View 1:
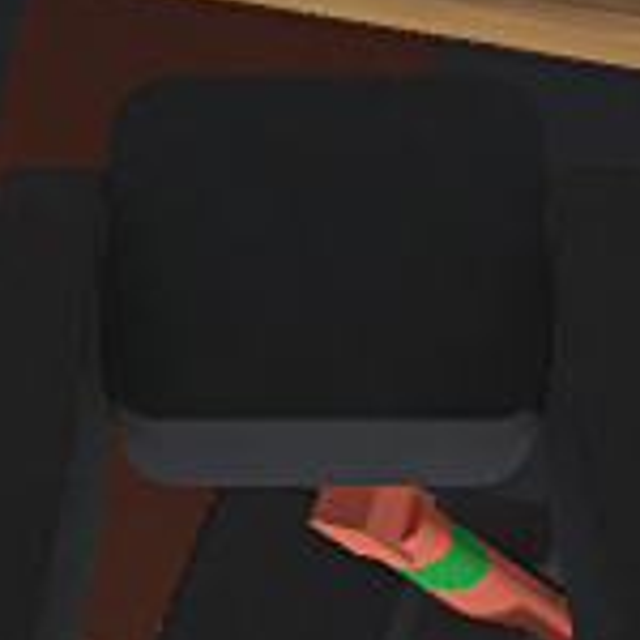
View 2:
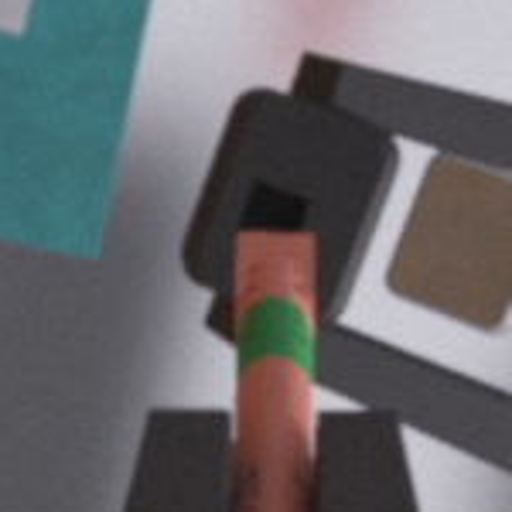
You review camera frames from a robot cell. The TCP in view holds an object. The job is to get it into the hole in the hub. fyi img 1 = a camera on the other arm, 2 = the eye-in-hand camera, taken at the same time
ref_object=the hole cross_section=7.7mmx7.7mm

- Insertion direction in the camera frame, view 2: [-0.05, -0.16, 0.99]
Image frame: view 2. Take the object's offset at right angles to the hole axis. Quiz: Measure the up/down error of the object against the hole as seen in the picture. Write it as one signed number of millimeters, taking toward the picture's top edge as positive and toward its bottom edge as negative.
+1.0 mm
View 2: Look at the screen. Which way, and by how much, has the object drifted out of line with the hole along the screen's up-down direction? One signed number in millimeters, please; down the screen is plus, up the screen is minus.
-1.0 mm
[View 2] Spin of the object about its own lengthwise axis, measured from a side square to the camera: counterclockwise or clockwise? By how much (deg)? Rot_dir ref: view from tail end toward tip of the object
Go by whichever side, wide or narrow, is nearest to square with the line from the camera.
0°
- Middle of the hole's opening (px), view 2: (273, 219)
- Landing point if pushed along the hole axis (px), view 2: (248, 210)
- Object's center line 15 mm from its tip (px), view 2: (273, 376)
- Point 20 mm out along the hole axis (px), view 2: (282, 233)
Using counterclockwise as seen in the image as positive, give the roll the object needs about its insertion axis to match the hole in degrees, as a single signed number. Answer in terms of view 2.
-21
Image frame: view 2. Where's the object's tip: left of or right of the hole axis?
Left
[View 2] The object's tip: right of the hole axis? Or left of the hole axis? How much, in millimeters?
3.1 mm left
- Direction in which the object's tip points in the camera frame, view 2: [0.01, -0.69, 0.73]
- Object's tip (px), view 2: (275, 260)
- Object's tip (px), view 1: (348, 493)
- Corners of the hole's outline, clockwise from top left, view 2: (254, 179), (312, 200), (291, 258), (233, 237)
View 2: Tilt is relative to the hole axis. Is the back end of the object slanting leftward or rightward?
It slants leftward.
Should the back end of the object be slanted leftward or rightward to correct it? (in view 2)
It should be slanted rightward.
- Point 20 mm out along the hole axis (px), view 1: (351, 396)
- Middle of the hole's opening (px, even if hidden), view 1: (355, 304)
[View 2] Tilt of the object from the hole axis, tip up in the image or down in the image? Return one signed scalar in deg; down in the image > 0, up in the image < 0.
-34
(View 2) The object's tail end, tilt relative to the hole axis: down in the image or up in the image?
Down
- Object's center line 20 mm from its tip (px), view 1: (456, 566)
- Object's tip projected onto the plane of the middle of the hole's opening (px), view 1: (356, 258)
